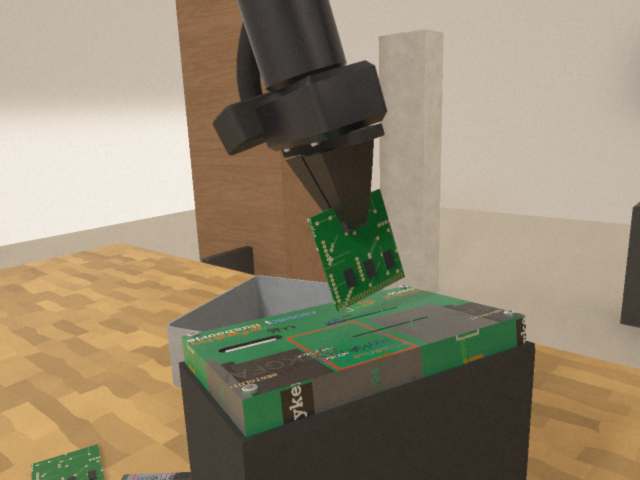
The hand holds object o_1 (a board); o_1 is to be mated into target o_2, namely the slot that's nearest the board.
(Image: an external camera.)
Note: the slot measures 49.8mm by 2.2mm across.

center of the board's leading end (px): x=372, y=293
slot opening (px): x=363, y=315
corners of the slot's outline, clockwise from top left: x=325, y=324, x=396, y=306, x=398, y=307, x=327, y=325
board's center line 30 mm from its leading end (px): x=357, y=246
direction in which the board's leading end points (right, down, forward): [0.30, 0.93, 0.23]
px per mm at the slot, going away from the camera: 0.5
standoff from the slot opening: 13.1 mm
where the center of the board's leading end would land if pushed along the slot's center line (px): x=374, y=315
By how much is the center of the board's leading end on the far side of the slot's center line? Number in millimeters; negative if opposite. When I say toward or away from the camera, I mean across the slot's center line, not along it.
-1.0
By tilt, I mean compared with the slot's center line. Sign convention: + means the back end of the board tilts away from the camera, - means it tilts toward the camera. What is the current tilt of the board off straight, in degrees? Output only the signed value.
-7
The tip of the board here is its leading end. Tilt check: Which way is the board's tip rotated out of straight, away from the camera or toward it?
The tip is rotated 7° away from the camera.
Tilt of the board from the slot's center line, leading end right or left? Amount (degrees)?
right, 12°
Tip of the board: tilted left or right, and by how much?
Right by 12°
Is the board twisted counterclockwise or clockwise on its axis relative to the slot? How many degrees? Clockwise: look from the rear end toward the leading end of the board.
0°
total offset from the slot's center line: 6.4 mm
